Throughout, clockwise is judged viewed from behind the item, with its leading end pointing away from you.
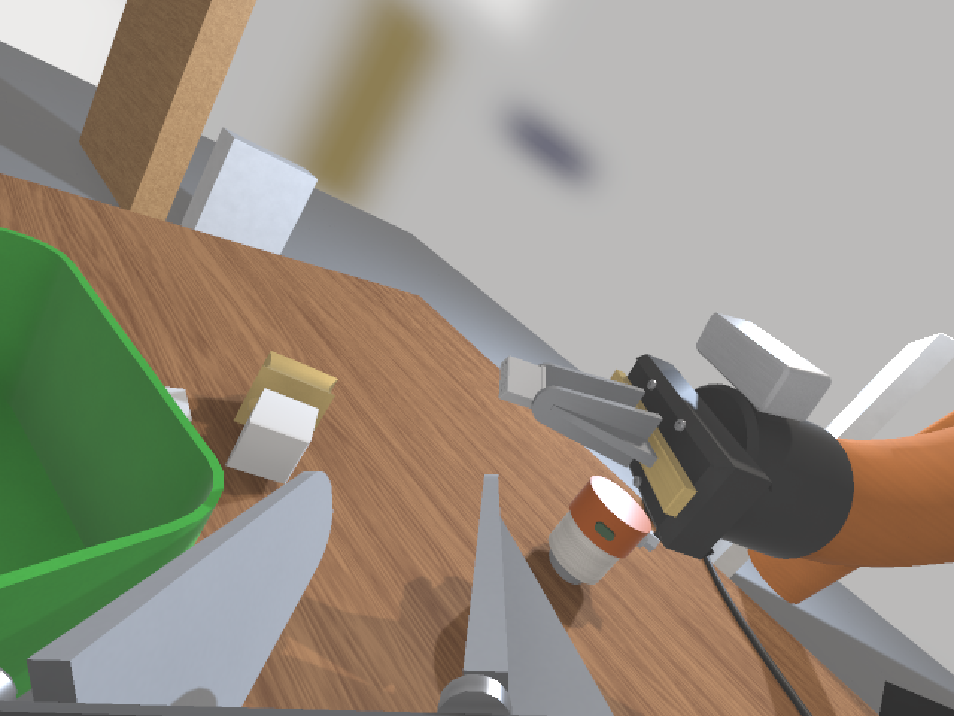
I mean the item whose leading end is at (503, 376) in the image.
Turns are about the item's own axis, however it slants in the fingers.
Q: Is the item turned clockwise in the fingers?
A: No

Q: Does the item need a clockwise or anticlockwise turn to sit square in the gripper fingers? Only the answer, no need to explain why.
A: Clockwise
